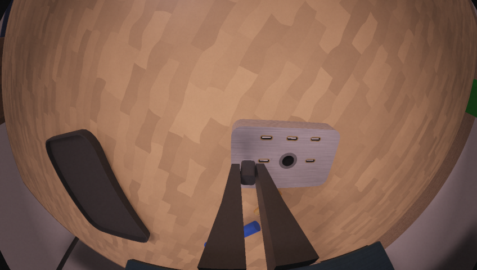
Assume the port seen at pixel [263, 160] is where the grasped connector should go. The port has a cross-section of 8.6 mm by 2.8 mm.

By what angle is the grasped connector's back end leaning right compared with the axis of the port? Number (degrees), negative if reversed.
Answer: -2.2
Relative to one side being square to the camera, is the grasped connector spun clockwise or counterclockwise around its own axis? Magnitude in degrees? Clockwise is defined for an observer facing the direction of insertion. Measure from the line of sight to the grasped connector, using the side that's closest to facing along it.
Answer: Hard to tell from this view: somewhere between 21.0 degrees clockwise and 7.0 degrees counterclockwise. A closer look or another angle would help.
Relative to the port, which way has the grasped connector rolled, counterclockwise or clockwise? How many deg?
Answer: Can't tell exactly from this view: probably between 5.0 degrees clockwise and 22.0 degrees counterclockwise. A closer look or another angle would help.
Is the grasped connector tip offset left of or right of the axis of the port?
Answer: left
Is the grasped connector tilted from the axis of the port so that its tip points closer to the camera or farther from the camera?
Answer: farther
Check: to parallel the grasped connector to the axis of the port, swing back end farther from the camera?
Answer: yes
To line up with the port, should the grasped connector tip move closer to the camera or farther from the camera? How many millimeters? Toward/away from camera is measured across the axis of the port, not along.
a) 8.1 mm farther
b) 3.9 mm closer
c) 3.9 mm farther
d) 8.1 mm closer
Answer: c
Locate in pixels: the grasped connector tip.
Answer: [248, 160]
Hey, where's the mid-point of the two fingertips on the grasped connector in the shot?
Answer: [247, 170]
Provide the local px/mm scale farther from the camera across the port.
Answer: 1.0
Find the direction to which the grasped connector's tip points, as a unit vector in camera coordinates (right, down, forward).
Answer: [0.05, -0.31, 0.95]
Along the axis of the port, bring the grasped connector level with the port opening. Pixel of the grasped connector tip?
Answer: [248, 159]
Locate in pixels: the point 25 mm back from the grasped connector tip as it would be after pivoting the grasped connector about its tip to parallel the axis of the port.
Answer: [249, 180]
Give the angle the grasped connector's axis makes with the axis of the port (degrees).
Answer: 6.9 degrees
